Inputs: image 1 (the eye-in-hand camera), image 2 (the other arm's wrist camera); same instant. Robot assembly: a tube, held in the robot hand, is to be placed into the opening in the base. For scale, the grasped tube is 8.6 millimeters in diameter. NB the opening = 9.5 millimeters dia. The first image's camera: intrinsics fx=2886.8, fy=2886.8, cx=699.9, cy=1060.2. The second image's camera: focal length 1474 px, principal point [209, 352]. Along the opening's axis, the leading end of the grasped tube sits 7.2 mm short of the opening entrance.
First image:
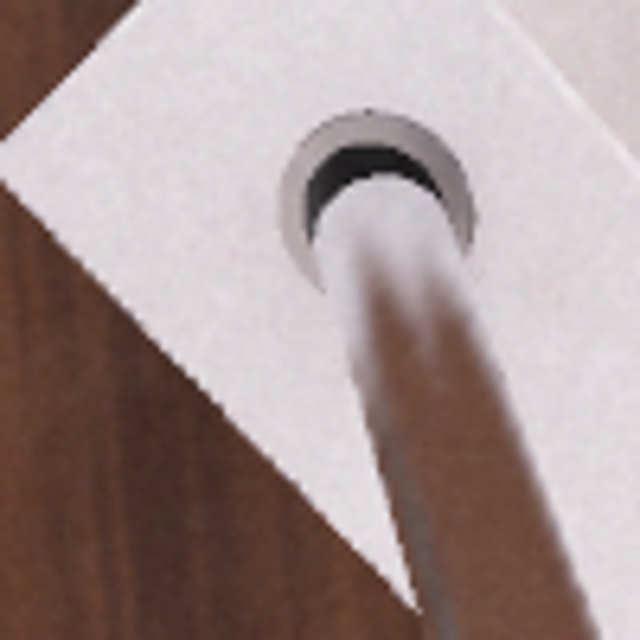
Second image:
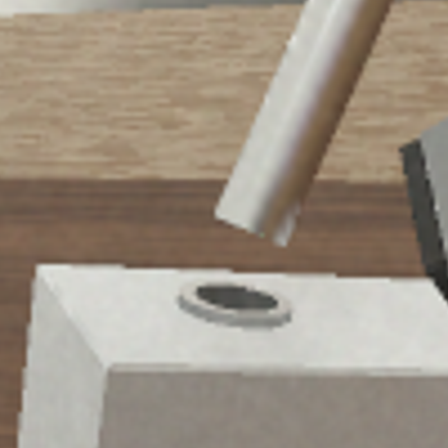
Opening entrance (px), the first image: [374, 216]
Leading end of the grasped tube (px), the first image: [383, 242]
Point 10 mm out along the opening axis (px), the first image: [343, 259]
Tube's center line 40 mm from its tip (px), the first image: [491, 570]
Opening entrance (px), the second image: [236, 297]
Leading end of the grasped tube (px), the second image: [249, 231]
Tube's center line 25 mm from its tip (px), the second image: [342, 20]
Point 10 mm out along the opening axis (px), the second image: [249, 210]
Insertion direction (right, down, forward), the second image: [-0.14, 0.94, 0.32]
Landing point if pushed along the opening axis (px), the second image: [239, 293]
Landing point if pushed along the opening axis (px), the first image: [404, 211]
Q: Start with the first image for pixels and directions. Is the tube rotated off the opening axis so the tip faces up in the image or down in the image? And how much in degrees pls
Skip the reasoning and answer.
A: Up, 10°
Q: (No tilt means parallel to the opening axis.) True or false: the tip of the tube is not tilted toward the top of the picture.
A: False
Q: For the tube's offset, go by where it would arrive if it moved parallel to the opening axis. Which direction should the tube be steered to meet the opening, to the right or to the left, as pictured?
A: It should be steered to the left.
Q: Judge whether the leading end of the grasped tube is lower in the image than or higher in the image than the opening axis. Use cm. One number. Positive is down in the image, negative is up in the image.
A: -0.04
